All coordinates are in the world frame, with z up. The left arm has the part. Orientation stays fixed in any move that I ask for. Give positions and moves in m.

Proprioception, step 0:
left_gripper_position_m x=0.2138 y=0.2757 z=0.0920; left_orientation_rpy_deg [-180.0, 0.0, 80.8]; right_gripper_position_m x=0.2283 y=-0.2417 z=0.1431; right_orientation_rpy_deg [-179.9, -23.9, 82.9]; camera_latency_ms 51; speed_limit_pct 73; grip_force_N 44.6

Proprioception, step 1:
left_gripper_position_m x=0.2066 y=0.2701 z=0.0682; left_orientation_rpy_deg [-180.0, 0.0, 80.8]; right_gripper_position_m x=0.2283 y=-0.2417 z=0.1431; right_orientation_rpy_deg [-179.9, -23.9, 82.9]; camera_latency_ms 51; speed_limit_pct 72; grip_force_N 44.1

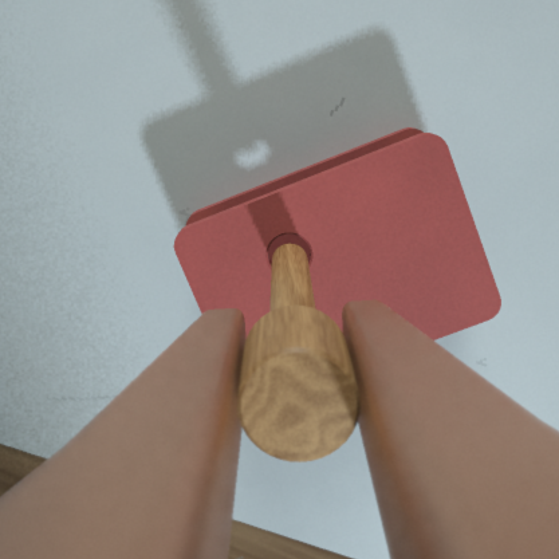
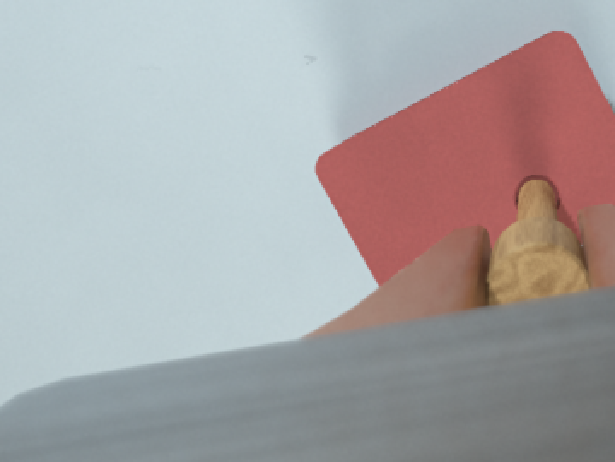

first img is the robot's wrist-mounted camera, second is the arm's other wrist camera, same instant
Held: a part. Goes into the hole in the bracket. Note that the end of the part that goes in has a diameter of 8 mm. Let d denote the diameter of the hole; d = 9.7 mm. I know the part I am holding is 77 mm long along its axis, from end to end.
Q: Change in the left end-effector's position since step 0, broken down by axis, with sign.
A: x=-0.0072 y=-0.0056 z=-0.0238
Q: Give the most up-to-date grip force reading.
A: 44.1 N
